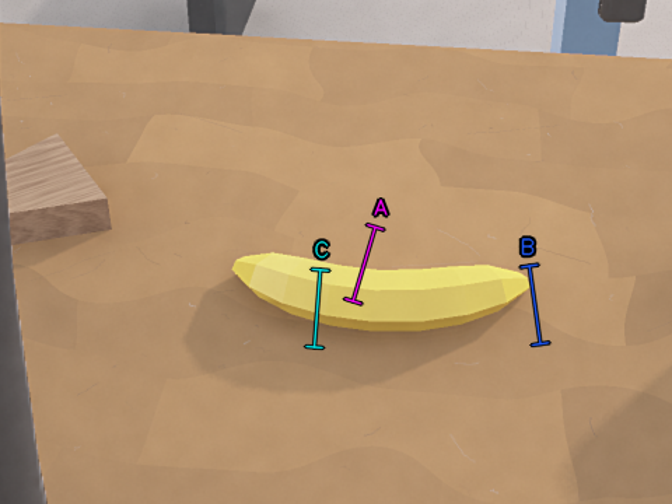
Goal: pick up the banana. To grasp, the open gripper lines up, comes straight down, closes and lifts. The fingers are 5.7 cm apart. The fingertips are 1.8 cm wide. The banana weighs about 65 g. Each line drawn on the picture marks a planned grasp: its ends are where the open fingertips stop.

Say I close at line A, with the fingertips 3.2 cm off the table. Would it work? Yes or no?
No
